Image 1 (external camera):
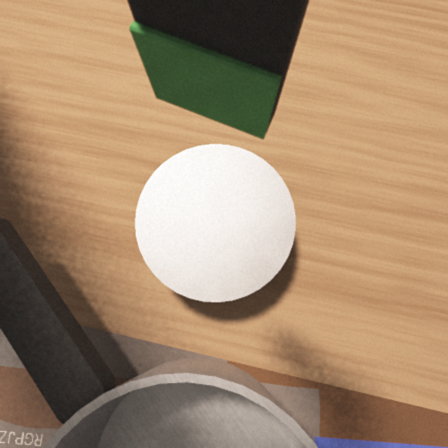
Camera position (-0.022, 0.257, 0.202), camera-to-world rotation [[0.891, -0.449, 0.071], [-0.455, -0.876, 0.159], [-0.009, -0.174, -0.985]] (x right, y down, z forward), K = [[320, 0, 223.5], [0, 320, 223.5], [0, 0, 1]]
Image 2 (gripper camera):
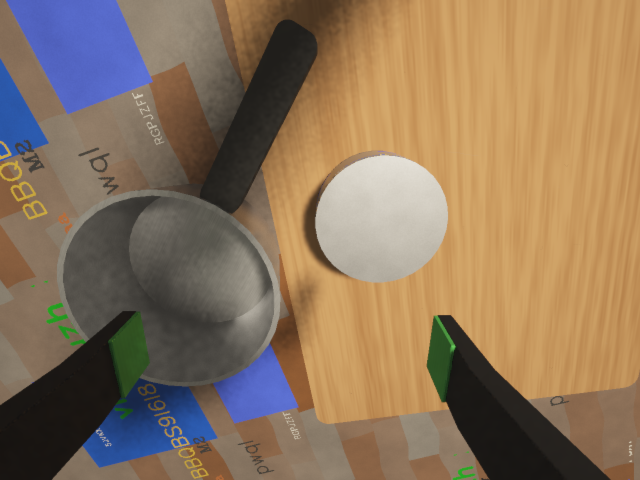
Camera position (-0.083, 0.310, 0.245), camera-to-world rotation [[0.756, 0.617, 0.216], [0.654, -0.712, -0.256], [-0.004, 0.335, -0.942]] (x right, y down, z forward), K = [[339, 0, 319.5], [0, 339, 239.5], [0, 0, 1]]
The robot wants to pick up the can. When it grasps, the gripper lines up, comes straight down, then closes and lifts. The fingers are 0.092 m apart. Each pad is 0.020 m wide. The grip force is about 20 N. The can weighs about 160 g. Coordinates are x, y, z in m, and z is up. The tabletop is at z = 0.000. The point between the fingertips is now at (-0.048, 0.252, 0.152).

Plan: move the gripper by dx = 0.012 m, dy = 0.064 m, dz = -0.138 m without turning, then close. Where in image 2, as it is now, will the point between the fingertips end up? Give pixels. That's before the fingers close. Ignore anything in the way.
(381, 161)

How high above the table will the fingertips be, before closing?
0.013 m

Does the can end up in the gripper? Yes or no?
No

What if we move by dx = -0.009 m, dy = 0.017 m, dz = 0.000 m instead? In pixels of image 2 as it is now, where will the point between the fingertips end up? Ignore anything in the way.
(299, 288)

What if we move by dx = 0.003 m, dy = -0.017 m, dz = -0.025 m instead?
(272, 332)
